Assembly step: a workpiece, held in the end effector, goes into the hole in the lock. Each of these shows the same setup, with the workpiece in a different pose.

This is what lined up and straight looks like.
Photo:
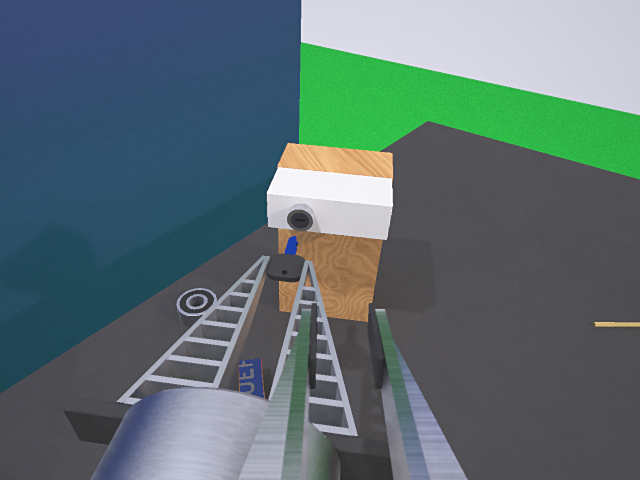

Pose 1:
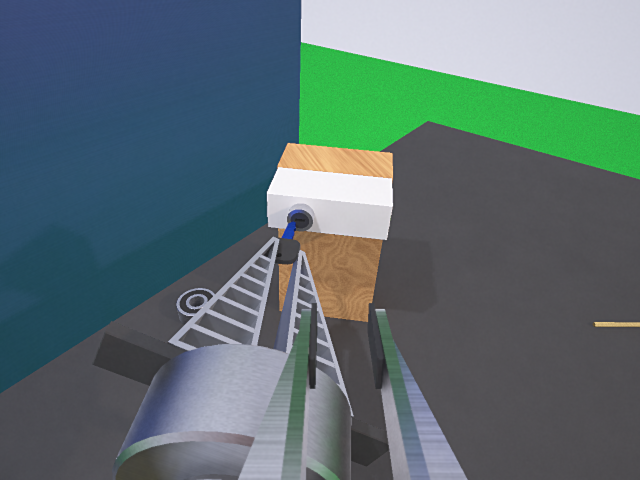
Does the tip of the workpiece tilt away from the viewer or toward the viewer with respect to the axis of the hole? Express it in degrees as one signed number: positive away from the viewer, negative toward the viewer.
-3

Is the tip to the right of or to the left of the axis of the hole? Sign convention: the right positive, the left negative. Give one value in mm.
-3.3

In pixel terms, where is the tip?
(294, 223)

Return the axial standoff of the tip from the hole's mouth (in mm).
1.7 mm

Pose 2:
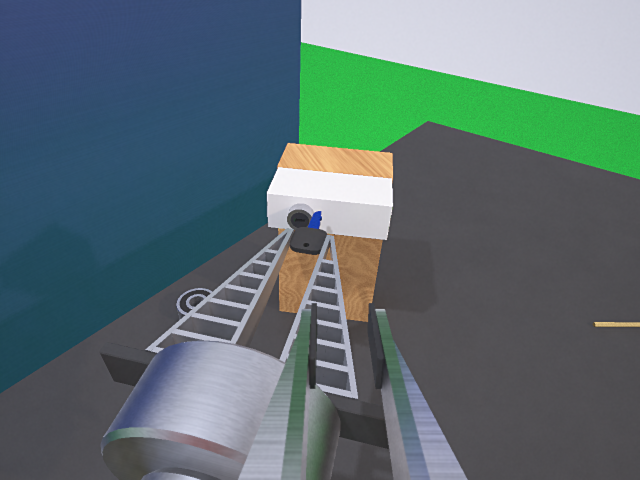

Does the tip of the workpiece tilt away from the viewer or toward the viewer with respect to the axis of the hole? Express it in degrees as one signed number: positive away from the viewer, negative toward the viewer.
-5

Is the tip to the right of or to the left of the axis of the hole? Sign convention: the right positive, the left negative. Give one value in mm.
12.0

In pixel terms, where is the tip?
(319, 212)

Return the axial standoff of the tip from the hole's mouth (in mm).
0.3 mm

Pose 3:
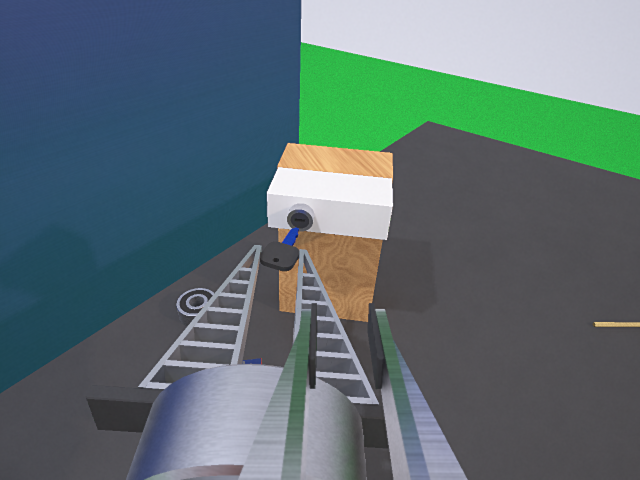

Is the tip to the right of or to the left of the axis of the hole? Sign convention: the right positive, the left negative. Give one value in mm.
0.0

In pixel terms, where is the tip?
(297, 229)

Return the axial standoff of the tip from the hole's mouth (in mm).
10.8 mm
